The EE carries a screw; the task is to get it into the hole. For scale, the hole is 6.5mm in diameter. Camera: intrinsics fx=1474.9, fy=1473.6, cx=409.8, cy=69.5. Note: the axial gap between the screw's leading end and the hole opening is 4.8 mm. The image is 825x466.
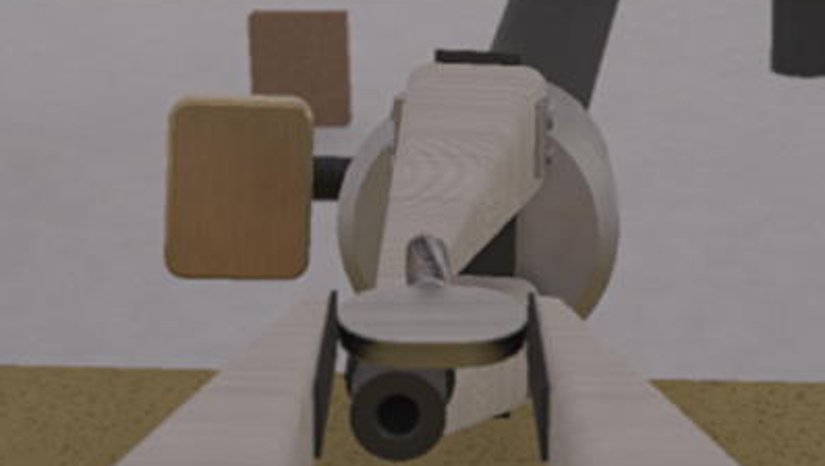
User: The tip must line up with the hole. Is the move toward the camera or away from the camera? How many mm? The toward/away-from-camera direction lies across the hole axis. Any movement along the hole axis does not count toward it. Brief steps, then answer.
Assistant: Tip at [426, 251], hole at [397, 416]
Gap along the axis ≈ 4.8 mm
Pushed straight in, it lands at [426, 240]
Its miss has a component of 177.3 px toward the camera
Scale that way ≈ 6.52 px/mm
Offset = 177.3 / 6.52 = 27.2 mm
Final answer: 27.2 mm away

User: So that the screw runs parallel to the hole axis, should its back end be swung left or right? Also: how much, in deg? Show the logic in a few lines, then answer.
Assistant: Tip at [426, 251]
30 mm back along its center line: [434, 346]
If it were straight, that would be at [424, 337]
The difference has a component of 10.3 px right
At about 8.41 px/mm, that's 10.3 / 8.41 = 1.2 mm
Its back end leans asin(1.2 / 30) = 2° that way, so its tip points left
Final answer: 2° left

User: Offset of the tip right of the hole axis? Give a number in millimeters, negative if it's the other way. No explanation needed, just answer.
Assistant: +3.0

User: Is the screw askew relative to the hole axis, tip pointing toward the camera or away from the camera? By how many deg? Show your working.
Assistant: If it were straight, the screw would be seen about 20° from end-on
It's seen about 22° from end-on
Its back end leans 22 - 20 = 2° away from the camera, so its tip points toward the camera
Final answer: 2° toward

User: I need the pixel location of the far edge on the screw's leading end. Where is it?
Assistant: [425, 271]

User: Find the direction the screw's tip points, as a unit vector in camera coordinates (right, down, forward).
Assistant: [-0.02, -0.26, 0.97]

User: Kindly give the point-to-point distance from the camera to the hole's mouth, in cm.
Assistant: 22.1 cm
